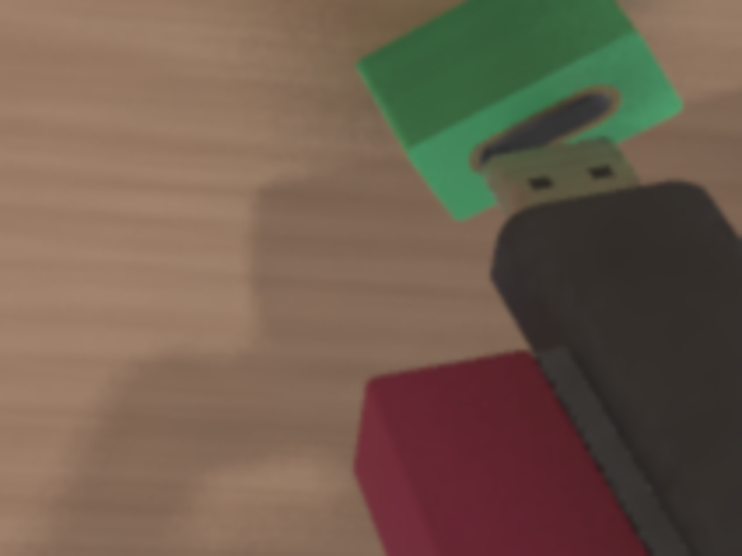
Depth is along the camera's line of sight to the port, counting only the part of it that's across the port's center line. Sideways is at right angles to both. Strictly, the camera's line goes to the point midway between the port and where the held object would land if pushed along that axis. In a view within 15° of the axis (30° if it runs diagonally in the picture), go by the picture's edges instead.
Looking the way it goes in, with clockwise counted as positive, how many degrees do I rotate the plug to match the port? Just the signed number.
-28

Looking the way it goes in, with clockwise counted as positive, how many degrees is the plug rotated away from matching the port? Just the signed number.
+28

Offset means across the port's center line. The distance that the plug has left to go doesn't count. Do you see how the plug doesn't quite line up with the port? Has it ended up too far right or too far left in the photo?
It's ended up too far left.

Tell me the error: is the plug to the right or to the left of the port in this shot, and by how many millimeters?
To the left, 1 millimeter

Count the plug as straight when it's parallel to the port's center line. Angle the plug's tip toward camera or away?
toward

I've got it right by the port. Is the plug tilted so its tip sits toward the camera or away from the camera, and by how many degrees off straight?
Tip away from the camera, 2°
